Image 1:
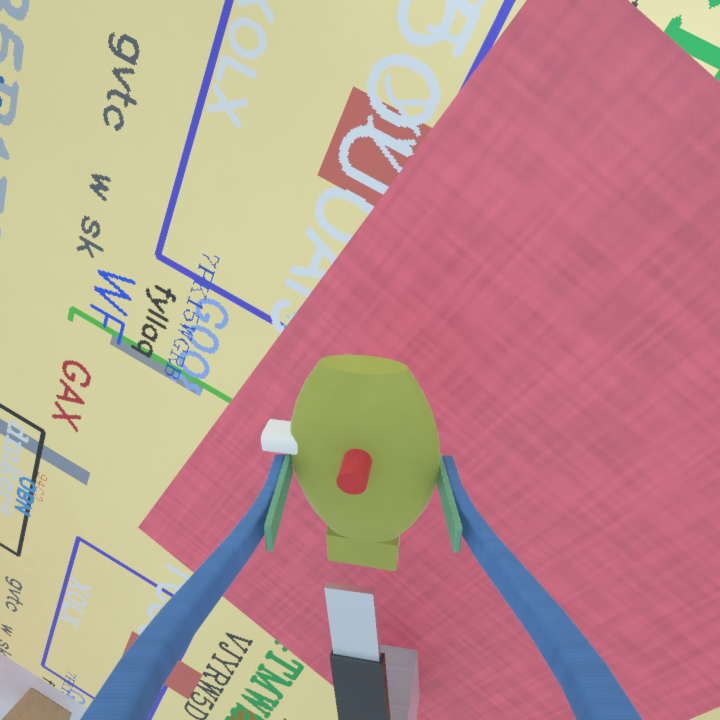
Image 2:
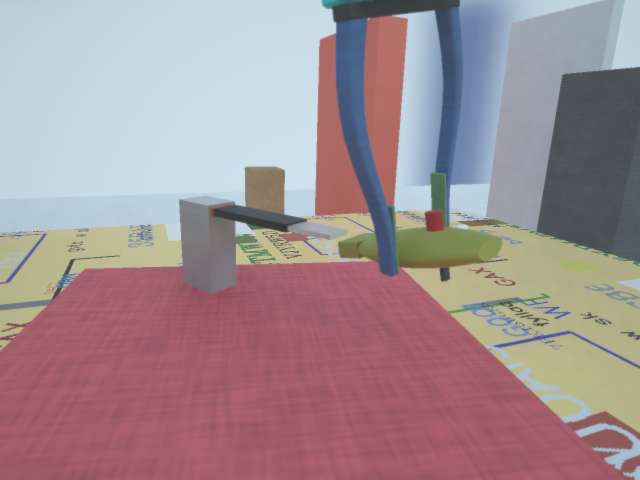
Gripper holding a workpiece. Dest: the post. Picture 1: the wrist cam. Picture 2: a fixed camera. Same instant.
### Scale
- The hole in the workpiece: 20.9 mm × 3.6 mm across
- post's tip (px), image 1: (349, 587)
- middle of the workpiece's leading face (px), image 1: (363, 555)
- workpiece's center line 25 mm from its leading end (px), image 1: (363, 512)
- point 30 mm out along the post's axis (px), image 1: (342, 526)
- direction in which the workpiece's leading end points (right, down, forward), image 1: [0.01, 0.85, 0.52]
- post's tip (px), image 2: (339, 234)
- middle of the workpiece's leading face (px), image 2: (352, 244)
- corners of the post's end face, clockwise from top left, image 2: (330, 235), (347, 229), (347, 234), (329, 240)
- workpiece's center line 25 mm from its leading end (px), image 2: (384, 245)
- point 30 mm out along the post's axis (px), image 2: (378, 243)
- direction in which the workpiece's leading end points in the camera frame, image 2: [-0.70, -0.01, 0.71]
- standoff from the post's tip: 15 mm
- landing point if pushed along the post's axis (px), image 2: (333, 240)
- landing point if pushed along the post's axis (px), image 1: (366, 585)
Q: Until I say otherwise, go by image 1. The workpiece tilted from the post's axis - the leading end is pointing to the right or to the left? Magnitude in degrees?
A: left, 3°
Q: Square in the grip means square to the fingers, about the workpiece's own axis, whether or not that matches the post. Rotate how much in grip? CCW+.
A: +10°
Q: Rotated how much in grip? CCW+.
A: -10°
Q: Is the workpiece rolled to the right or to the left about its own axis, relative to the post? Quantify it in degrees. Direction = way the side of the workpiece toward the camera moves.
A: right, 3°
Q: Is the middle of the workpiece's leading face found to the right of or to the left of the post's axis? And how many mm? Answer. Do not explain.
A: right, 7 mm
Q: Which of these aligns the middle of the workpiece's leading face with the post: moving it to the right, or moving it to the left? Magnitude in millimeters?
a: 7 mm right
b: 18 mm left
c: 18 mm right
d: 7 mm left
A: d
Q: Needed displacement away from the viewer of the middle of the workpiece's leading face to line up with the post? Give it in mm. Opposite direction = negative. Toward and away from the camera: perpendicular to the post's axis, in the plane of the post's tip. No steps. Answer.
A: 0
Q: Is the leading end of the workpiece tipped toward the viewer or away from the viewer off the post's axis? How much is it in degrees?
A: away, 13°
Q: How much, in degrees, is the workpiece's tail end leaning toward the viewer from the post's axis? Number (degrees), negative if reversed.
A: +13
